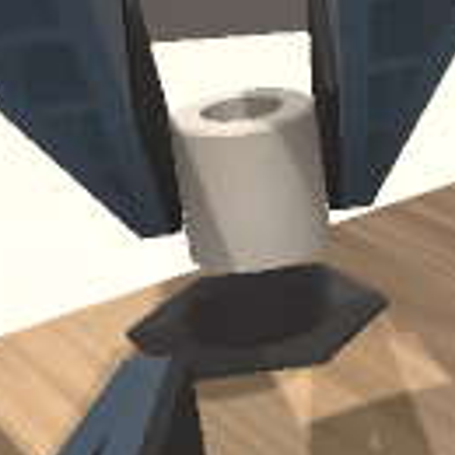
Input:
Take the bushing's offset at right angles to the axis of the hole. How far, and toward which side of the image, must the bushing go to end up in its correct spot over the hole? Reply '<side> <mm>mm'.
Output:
left 1.8mm
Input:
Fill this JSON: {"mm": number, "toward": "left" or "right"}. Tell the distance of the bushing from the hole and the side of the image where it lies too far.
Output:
{"mm": 1.8, "toward": "right"}
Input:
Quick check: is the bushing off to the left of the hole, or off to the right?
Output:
It's off to the right.
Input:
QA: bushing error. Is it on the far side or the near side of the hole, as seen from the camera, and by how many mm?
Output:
Far side, 11.6 mm
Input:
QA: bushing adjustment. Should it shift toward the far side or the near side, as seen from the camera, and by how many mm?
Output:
Near side, 11.6 mm
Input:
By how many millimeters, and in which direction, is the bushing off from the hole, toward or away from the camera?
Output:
11.6 mm away from the camera
